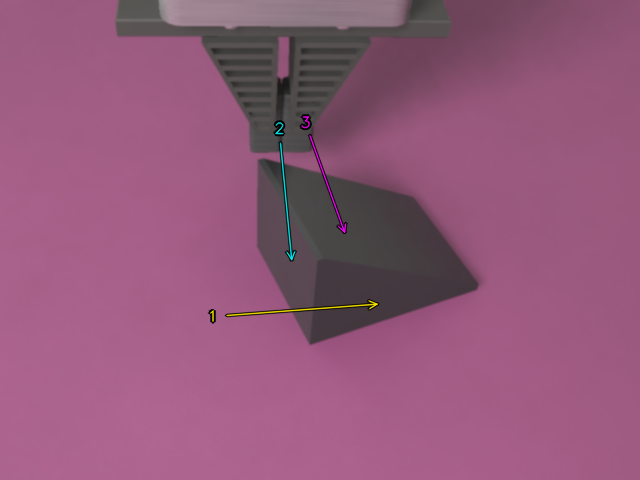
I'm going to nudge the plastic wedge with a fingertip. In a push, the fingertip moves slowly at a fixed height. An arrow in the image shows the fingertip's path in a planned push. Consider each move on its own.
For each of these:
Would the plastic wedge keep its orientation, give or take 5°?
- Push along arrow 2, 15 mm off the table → No.
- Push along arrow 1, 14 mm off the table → No.
